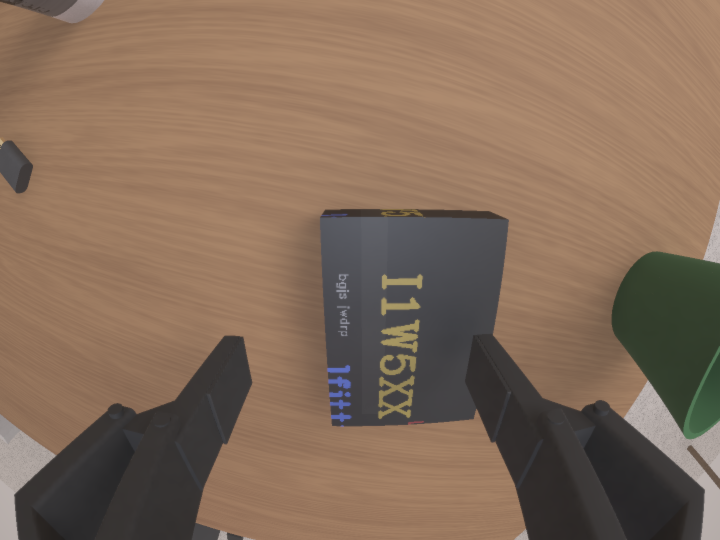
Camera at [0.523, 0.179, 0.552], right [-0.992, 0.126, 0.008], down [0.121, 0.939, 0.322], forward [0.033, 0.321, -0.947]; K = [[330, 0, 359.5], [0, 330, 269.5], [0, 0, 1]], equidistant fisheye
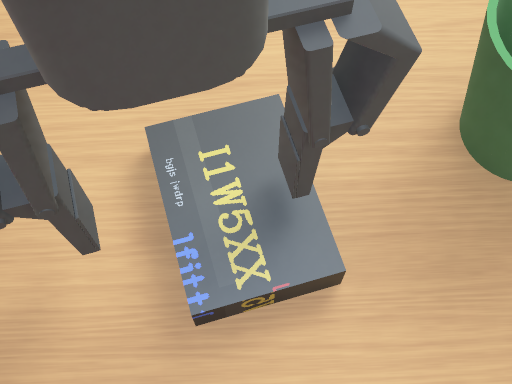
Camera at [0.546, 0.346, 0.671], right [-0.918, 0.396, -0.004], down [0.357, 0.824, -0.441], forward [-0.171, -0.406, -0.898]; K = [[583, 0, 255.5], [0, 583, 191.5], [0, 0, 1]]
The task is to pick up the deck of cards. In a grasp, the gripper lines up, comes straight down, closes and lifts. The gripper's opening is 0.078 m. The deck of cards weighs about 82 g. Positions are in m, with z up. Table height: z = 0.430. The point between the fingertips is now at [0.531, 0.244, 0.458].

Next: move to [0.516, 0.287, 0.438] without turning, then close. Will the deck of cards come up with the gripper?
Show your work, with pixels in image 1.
Open fingertips: [317, 408] and [482, 402]
Their height above the table: 0.008 m
Way in: clear.
The fingers overlap it by 0.010 m from their tips.
Width at the pads: 0.063 m
Once gripped, the pads press on it head-on.
Weight: about 82 g
Center of mass: [409, 327], 0.041 m horizontally from the middle of where it's gripped
The pads can hold that.
Answer: Yes
